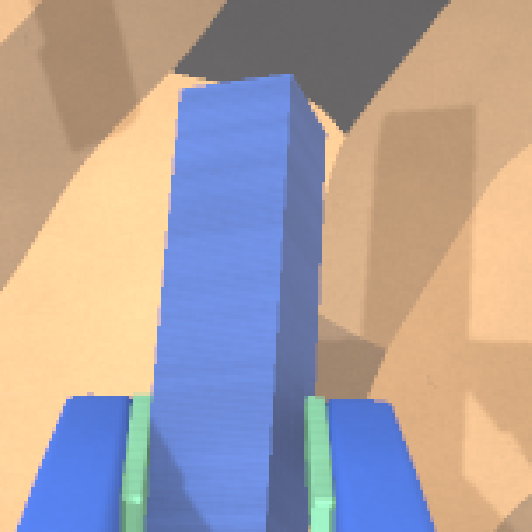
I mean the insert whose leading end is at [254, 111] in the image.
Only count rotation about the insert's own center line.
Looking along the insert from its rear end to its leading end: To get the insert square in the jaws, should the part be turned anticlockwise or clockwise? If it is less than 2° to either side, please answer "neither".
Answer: Clockwise

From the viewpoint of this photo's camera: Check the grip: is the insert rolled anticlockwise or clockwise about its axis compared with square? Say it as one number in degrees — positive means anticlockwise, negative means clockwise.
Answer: 20.4

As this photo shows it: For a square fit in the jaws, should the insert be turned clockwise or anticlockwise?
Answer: Clockwise

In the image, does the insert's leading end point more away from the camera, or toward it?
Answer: Away

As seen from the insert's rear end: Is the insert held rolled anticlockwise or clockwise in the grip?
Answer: Anticlockwise
